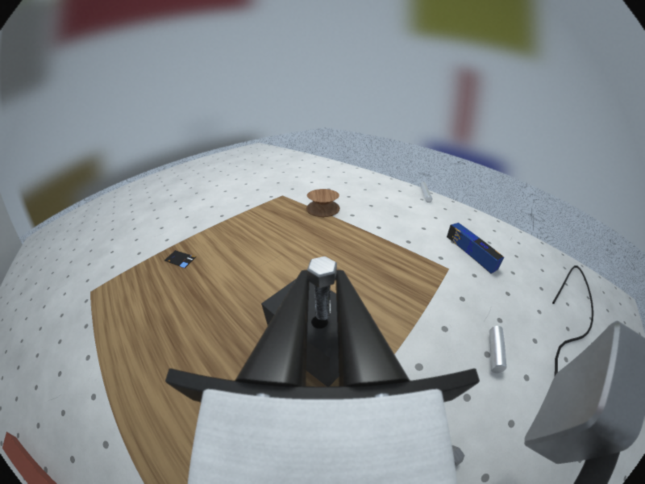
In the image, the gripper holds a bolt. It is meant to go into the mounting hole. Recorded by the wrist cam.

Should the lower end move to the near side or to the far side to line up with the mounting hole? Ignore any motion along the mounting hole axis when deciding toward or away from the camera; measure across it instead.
near side

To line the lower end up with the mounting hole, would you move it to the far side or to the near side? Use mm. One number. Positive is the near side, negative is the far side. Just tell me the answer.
1.9

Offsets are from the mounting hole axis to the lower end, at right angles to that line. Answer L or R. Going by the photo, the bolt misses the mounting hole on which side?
R

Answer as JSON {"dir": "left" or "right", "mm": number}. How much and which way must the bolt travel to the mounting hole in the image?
{"dir": "left", "mm": 1.8}

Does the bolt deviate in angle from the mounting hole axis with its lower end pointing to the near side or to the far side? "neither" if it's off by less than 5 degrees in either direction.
neither

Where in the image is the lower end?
(322, 314)

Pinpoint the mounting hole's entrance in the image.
(319, 322)

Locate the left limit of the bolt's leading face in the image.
(315, 315)

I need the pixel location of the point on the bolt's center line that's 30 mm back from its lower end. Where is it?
(322, 276)

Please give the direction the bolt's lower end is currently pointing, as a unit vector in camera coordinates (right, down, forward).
[0.01, 0.81, 0.58]

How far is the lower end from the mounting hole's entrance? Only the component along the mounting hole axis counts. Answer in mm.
4.1 mm

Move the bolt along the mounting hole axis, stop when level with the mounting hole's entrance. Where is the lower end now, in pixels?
(322, 319)
